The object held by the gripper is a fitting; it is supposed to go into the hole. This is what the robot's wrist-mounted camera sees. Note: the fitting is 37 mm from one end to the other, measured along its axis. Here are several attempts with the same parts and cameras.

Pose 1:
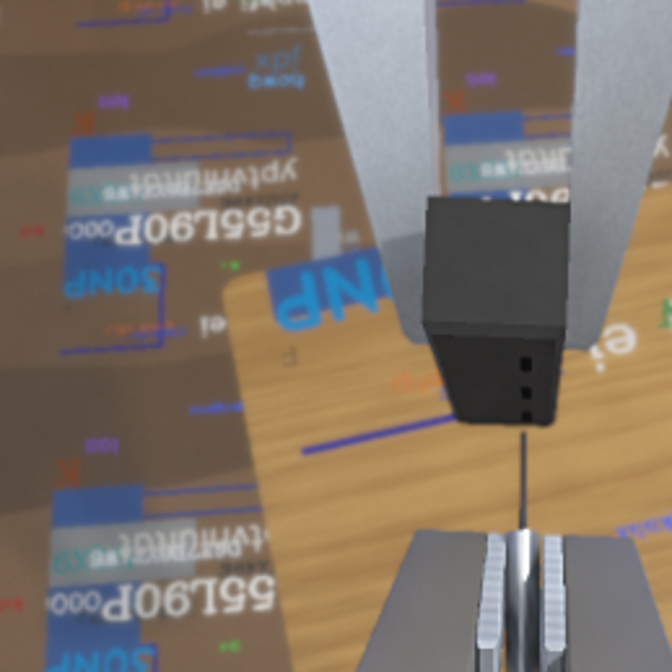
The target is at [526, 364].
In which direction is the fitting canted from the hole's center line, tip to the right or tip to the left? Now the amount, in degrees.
2 degrees left
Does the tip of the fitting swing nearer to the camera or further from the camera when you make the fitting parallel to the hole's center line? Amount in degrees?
1 degree further
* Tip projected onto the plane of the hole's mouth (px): [526, 361]

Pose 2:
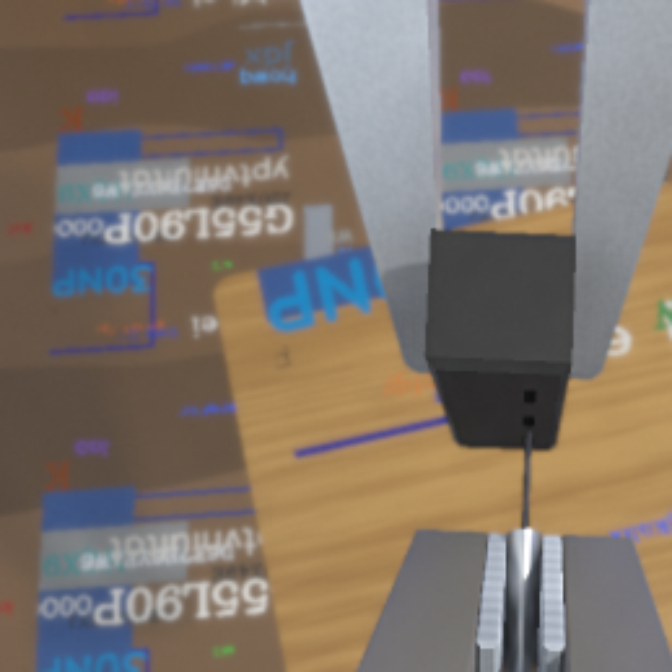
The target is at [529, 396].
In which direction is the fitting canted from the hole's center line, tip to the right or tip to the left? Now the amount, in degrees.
0 degrees
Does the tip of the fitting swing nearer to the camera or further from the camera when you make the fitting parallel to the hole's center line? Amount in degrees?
0 degrees
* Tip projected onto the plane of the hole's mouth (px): [529, 396]

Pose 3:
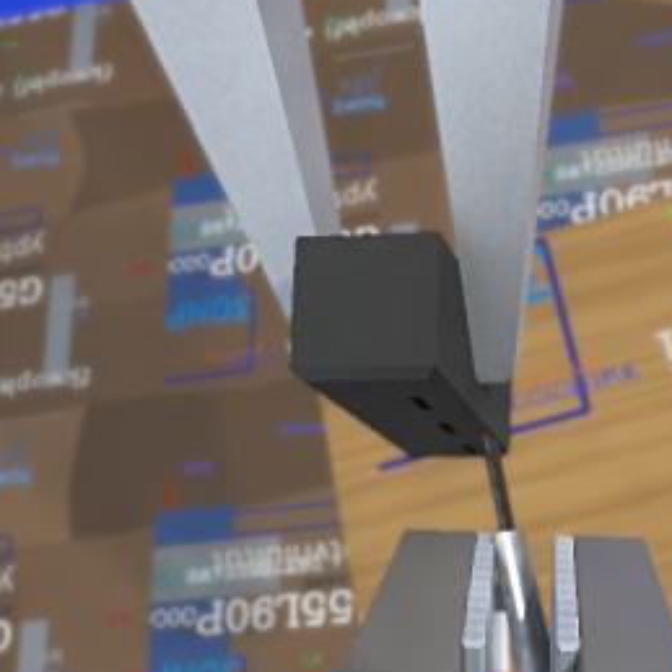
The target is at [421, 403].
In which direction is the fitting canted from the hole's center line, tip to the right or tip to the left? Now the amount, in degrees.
14 degrees left
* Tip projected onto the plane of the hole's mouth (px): [490, 414]

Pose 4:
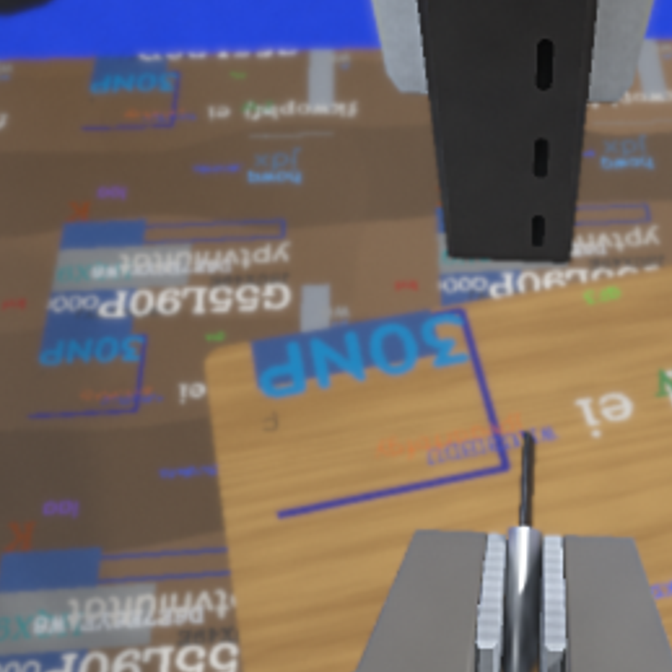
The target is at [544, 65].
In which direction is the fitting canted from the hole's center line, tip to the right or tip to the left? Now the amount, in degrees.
0 degrees
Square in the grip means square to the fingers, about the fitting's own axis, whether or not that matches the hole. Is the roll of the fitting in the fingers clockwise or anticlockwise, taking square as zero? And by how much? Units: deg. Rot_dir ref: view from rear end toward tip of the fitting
11 degrees anticlockwise
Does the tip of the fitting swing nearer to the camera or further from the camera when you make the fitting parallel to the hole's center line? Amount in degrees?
9 degrees further
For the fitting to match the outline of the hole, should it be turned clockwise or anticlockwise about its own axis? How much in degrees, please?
11 degrees clockwise
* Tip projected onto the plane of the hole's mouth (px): [535, 268]

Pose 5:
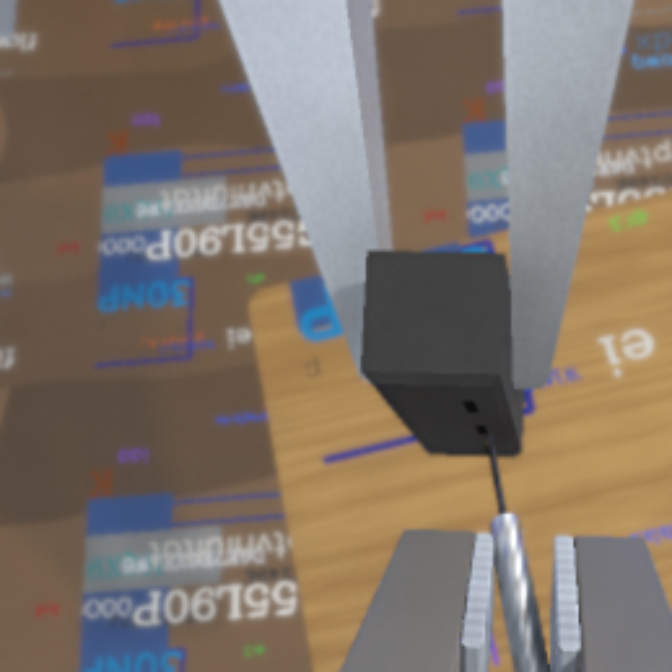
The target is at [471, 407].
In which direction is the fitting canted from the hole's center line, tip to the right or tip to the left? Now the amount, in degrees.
11 degrees left
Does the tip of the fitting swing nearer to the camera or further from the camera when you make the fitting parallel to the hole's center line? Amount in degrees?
19 degrees nearer
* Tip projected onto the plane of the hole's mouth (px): [491, 409]

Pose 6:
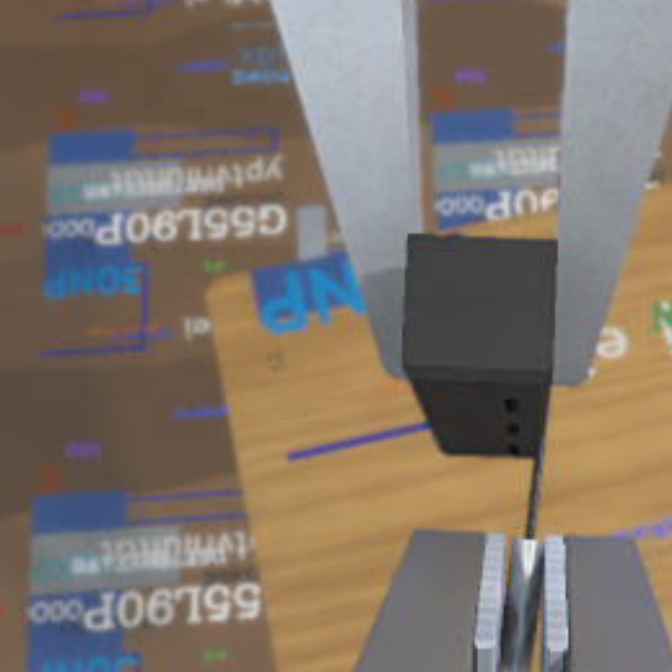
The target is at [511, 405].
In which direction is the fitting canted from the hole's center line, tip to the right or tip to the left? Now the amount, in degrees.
4 degrees right
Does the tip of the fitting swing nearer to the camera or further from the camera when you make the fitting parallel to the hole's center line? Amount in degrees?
9 degrees further
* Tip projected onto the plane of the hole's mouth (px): [541, 407]

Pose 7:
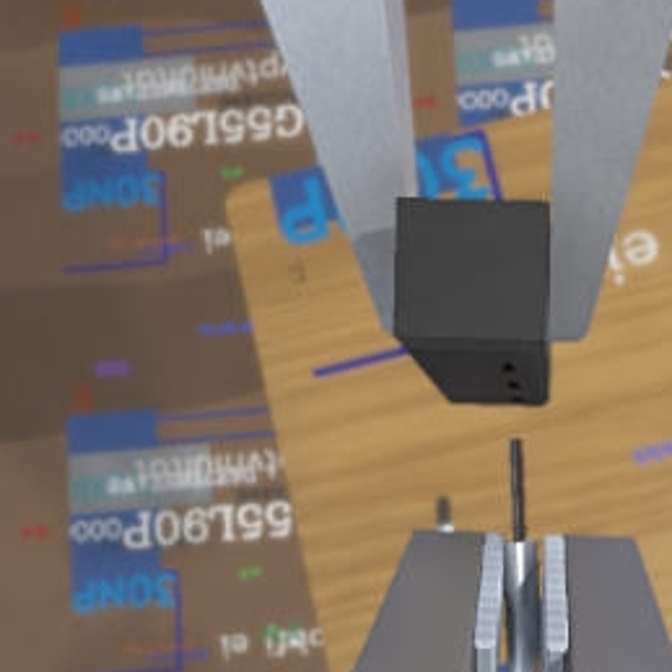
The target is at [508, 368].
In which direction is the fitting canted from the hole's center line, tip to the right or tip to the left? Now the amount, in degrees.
4 degrees left
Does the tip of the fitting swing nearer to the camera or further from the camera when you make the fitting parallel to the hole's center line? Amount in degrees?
5 degrees further
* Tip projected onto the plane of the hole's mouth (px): [518, 366]

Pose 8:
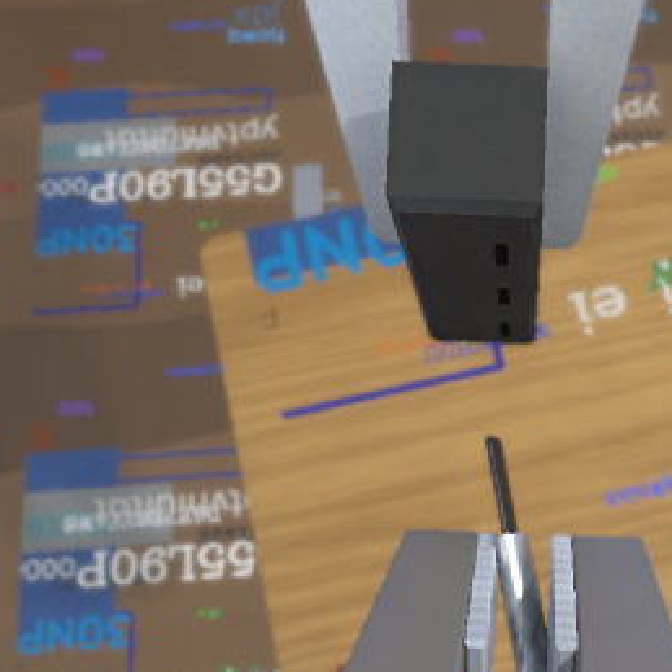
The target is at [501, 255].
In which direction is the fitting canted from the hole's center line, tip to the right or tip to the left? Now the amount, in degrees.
13 degrees left
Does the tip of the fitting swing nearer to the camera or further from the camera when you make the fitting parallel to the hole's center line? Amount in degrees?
3 degrees further
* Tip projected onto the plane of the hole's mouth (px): [499, 277]
